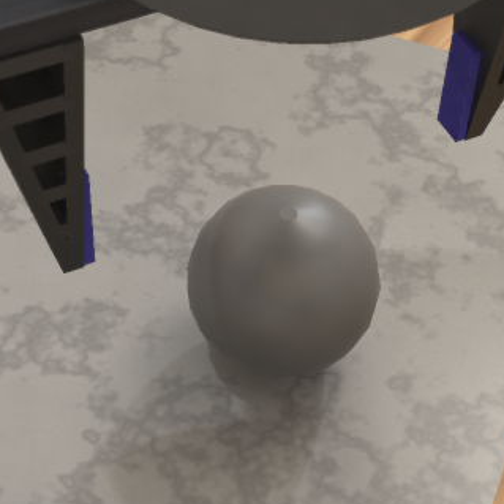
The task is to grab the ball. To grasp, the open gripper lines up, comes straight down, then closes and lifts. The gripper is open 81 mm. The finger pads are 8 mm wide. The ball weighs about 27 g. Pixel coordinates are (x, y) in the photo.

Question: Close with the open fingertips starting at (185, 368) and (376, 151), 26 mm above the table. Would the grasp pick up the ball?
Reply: Yes.
